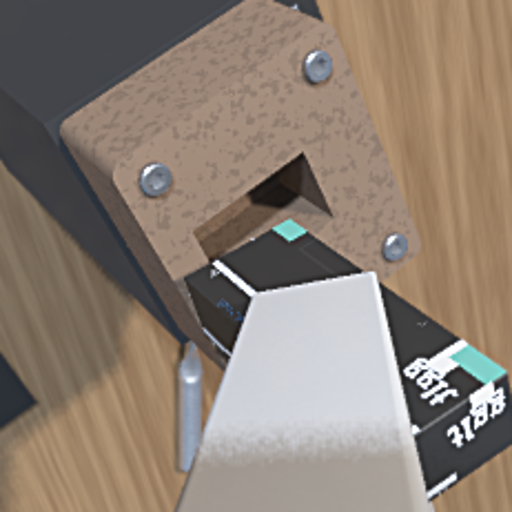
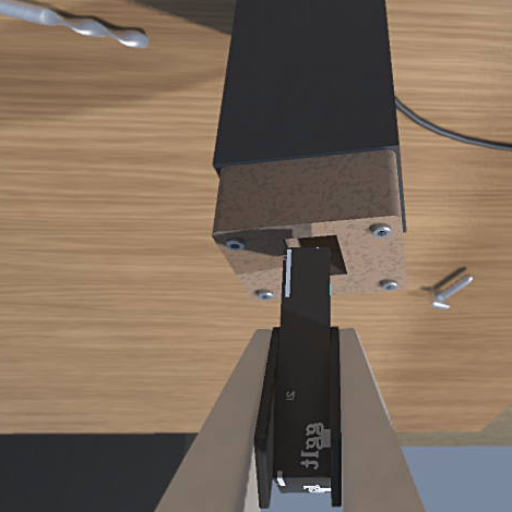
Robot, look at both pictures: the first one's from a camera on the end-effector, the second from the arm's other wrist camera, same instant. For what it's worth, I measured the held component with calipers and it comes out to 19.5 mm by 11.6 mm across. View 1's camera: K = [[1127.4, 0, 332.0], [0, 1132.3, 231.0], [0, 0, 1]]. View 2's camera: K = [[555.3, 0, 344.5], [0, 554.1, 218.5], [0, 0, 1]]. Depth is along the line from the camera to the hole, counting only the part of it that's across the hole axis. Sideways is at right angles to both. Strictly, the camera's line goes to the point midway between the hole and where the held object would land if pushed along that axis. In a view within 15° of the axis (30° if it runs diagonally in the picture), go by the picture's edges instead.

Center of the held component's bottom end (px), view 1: (246, 276)
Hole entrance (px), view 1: (266, 224)
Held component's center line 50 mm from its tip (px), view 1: (438, 435)
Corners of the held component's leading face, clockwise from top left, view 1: (182, 277), (288, 218), (306, 276), (204, 335)
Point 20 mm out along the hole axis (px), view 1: (331, 272)
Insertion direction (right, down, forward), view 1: [-0.54, -0.36, 0.76]
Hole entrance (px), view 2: (316, 257)
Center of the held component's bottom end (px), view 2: (308, 265)
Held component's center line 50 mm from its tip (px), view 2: (304, 470)
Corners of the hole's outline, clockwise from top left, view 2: (282, 239), (336, 234), (347, 274), (299, 278)
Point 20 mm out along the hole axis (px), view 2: (316, 323)
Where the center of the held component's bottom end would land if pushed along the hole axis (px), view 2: (308, 242)
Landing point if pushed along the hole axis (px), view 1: (225, 258)
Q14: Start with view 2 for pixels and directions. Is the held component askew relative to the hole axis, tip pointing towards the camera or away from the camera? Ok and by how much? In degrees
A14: Away, 0.2 degrees
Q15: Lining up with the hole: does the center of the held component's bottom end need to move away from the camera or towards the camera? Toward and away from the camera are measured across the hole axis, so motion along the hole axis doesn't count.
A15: Away
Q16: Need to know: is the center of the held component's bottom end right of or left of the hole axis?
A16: Left
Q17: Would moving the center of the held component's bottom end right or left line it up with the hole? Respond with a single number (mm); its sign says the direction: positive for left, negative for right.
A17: -2.3
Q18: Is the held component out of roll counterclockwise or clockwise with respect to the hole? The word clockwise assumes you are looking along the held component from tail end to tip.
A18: Clockwise
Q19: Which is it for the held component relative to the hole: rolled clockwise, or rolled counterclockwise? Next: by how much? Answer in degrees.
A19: Clockwise, 8.6 degrees
